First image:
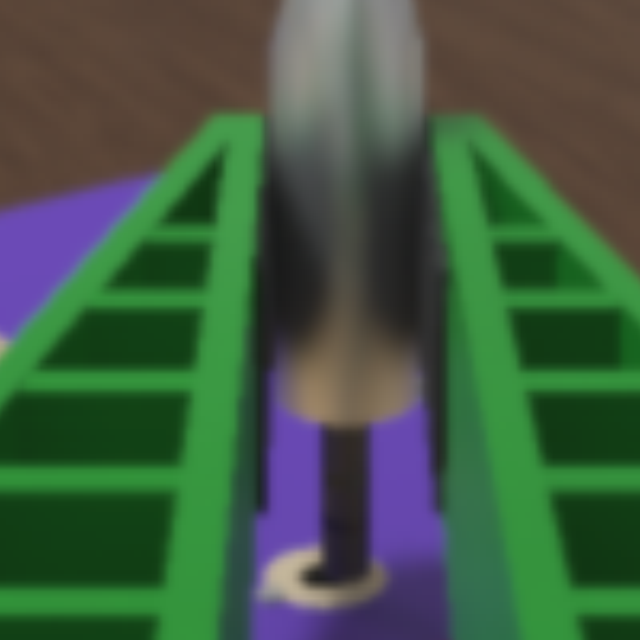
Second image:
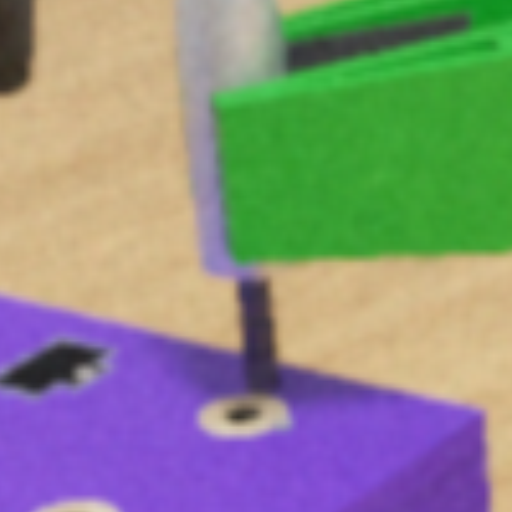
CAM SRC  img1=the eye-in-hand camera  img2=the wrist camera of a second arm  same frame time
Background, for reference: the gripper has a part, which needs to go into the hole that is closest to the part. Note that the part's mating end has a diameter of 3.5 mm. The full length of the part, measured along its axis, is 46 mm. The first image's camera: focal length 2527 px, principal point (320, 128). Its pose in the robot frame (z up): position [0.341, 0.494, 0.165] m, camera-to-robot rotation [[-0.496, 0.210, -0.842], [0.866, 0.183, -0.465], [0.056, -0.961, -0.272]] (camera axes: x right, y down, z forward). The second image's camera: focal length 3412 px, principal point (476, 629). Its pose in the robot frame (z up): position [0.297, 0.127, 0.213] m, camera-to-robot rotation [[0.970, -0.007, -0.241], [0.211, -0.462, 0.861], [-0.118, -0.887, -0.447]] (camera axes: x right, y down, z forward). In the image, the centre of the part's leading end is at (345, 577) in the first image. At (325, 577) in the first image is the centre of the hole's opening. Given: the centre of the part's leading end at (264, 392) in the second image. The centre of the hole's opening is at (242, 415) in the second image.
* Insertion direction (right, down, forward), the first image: [0.00, 0.95, 0.31]
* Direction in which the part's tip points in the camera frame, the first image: [0.00, 0.95, 0.31]
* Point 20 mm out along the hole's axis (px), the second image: (223, 224)
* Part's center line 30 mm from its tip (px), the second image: (235, 100)
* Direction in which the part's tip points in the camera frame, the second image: [0.06, 0.87, 0.48]
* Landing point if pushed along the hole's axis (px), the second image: (265, 405)
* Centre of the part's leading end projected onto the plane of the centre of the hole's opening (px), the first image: (345, 595)

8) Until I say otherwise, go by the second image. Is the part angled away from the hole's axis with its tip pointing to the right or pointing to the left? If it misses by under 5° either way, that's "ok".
ok

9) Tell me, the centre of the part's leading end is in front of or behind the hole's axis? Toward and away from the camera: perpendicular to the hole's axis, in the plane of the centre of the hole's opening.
Behind
